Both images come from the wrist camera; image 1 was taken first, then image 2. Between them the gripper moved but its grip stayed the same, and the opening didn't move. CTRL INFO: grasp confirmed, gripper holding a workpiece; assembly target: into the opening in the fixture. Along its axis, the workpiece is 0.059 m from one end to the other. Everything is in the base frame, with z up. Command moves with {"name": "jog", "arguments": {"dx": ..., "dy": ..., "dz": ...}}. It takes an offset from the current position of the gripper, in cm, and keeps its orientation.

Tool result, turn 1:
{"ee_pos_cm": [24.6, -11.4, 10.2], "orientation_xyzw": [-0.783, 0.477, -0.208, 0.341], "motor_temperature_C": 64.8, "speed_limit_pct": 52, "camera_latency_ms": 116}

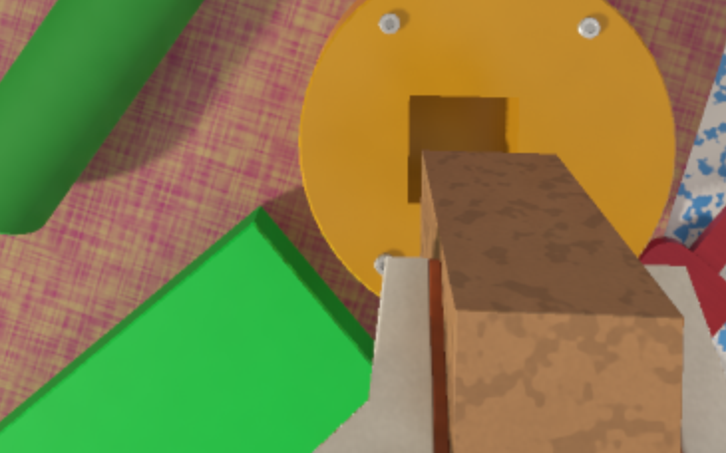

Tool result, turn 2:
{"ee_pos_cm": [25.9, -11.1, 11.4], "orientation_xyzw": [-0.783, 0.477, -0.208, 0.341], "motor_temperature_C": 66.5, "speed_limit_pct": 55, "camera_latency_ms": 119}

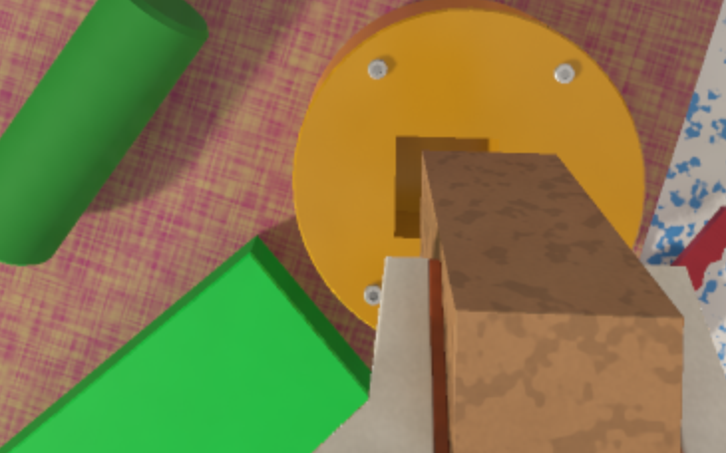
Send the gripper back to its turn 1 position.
{"name": "jog", "arguments": {"dx": -1.3, "dy": -0.3, "dz": -1.2}}
